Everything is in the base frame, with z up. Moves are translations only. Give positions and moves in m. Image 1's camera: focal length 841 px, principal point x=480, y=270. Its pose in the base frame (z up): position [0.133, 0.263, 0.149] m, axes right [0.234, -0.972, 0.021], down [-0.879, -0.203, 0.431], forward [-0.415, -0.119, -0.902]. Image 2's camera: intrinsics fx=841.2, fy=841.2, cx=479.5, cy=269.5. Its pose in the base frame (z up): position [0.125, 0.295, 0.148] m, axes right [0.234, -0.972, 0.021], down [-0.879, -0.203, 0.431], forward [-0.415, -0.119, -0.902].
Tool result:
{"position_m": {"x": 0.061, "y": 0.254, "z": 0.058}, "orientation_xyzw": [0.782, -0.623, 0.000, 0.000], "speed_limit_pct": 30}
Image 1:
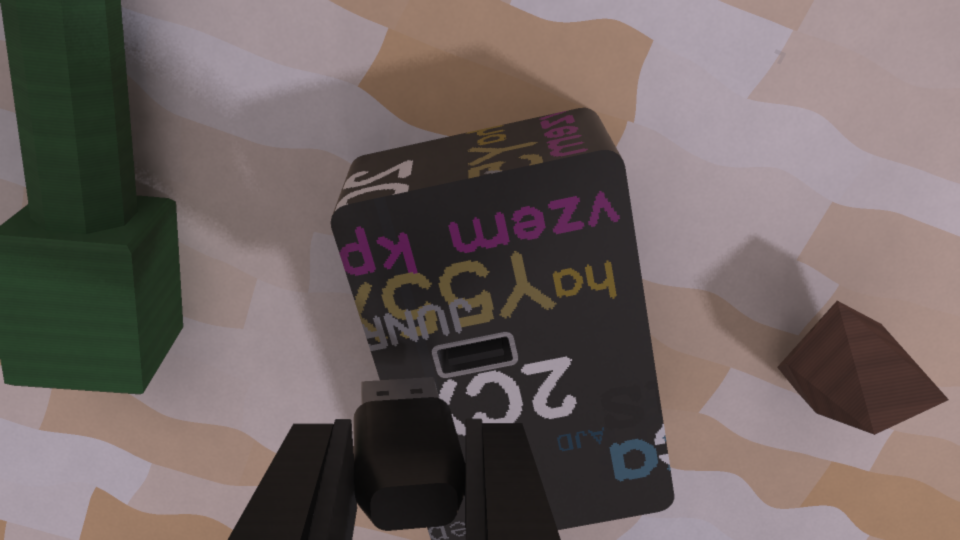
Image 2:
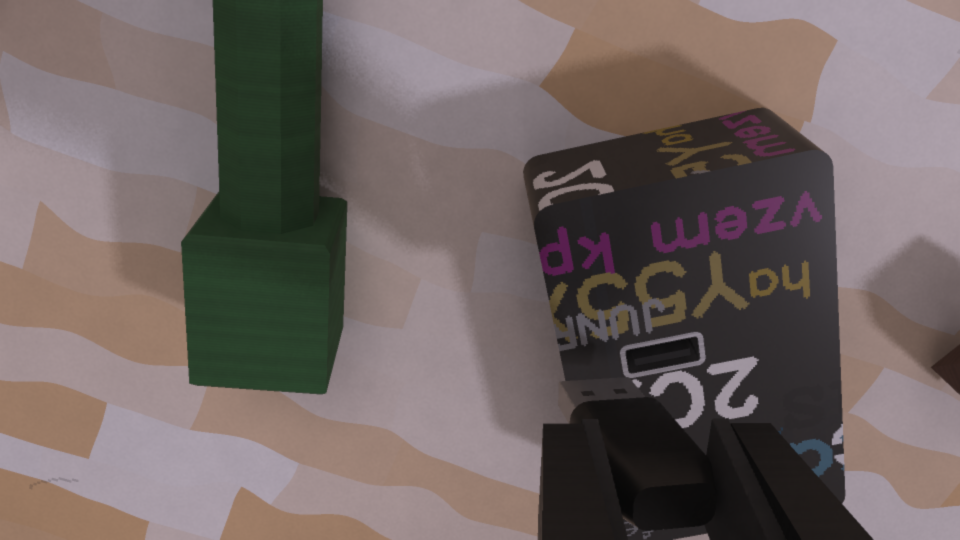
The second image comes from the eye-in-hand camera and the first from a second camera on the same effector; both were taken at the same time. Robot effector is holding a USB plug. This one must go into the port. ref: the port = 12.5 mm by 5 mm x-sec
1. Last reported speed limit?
30%
